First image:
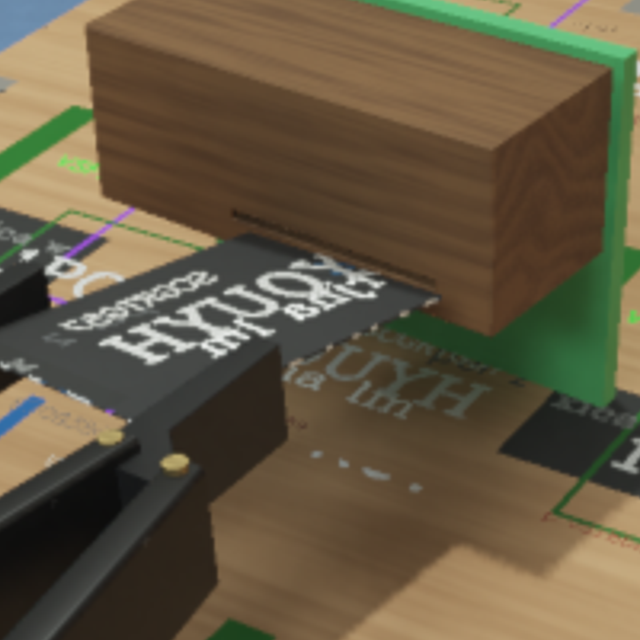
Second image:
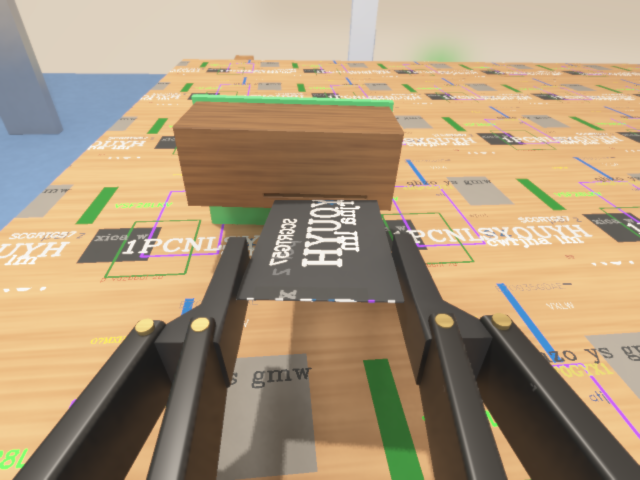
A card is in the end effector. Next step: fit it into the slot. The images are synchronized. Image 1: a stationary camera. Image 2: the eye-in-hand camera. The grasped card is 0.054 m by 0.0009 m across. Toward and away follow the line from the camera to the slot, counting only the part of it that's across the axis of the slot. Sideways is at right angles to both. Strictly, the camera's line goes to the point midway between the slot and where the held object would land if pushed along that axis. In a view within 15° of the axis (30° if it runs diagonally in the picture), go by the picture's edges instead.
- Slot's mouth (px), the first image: (329, 248)
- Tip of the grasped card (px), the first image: (342, 263)
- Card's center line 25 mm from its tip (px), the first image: (264, 296)
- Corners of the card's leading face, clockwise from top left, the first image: (254, 232), (437, 293), (436, 297), (254, 236)
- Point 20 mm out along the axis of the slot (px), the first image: (271, 287)
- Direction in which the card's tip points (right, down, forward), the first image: [0.72, -0.33, 0.61]
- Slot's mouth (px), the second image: (315, 196)
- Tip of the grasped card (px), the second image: (325, 200)
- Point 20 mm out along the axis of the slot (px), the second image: (315, 216)
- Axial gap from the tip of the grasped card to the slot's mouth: 2.5 mm
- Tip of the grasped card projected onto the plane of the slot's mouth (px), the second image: (325, 198)
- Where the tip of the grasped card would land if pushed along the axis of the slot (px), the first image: (349, 258)
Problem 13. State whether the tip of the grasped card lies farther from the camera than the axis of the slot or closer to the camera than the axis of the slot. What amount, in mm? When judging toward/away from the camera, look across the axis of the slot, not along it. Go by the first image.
3.4 mm closer
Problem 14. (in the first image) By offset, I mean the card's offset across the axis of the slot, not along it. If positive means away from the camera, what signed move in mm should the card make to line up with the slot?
+3.4 mm
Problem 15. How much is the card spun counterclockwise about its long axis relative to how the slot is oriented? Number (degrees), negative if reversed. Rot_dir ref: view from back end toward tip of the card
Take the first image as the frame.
3
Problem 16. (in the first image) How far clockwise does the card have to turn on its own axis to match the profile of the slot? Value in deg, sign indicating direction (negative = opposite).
3
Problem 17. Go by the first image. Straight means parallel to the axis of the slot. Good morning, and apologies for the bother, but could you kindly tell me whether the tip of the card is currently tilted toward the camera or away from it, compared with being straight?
Away
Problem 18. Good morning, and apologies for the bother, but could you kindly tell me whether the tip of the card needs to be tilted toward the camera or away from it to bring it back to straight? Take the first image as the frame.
Toward
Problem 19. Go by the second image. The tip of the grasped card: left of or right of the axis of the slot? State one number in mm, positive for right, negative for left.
5.3
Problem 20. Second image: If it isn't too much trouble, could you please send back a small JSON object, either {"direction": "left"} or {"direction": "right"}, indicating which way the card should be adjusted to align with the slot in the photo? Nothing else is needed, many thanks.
{"direction": "left"}
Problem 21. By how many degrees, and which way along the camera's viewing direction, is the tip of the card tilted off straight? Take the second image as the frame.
9° away from the camera
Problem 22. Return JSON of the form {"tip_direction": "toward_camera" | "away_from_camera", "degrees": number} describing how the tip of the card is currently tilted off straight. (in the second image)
{"tip_direction": "away_from_camera", "degrees": 9}
